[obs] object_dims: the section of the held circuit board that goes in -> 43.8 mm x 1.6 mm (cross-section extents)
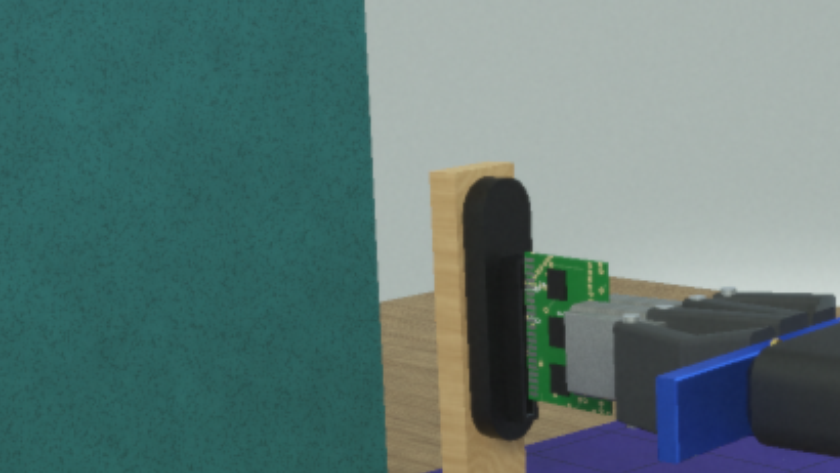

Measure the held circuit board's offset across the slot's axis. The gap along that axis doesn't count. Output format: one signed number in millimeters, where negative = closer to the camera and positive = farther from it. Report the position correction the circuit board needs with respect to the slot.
4.0

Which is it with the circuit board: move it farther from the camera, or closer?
Move it farther from the camera, 4.0 mm.

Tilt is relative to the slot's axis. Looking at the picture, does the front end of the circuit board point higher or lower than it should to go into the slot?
higher

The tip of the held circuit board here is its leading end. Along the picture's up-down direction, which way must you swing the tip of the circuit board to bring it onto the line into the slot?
Downward

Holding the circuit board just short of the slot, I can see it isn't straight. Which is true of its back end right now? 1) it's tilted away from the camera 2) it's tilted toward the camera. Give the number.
2

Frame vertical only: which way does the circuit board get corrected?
Toward the bottom

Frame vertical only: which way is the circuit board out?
Toward the top
